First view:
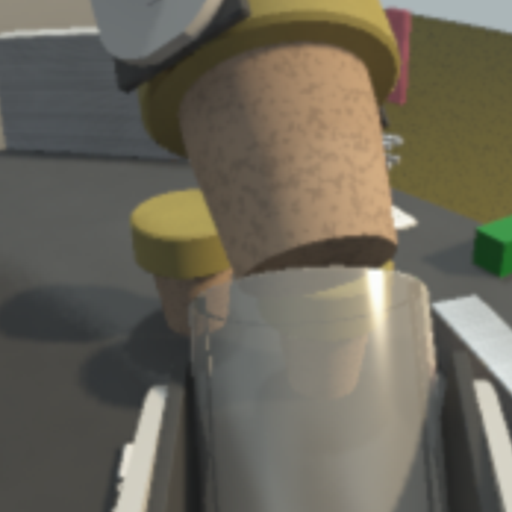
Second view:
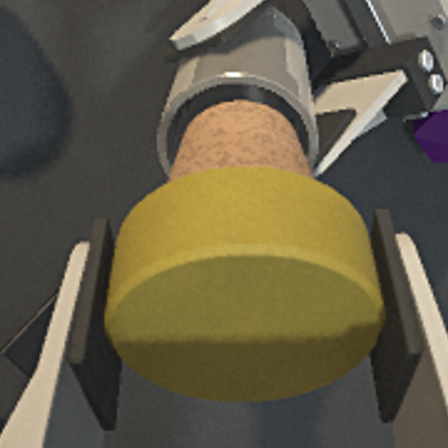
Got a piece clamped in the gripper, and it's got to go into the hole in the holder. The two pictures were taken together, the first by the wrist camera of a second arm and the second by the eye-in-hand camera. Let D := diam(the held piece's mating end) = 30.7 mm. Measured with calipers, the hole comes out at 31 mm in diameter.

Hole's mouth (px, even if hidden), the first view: [308, 300]

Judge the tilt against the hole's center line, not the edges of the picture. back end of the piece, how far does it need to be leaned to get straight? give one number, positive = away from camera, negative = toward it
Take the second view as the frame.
-9°

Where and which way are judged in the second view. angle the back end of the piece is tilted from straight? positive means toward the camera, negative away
-9°
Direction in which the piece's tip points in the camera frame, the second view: [-0.03, -0.66, 0.75]
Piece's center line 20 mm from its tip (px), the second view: [241, 218]
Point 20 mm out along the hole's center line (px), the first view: [299, 176]

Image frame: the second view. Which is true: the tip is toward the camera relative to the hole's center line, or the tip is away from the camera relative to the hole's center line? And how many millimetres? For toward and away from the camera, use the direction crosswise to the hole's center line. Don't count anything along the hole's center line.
Toward, 2.6 mm

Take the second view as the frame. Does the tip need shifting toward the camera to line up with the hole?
No
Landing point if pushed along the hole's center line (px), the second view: [240, 139]
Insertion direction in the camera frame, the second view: [0.03, -0.53, 0.85]
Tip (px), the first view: [318, 269]
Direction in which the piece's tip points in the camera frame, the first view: [0.24, 0.94, -0.23]
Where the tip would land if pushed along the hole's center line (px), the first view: [320, 296]
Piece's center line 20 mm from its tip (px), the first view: [287, 151]
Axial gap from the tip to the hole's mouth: 4.1 mm
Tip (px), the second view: [239, 148]

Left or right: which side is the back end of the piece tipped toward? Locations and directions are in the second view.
Right

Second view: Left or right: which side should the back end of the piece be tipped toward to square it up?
Left
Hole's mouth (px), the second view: [237, 149]
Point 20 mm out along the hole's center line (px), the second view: [232, 202]
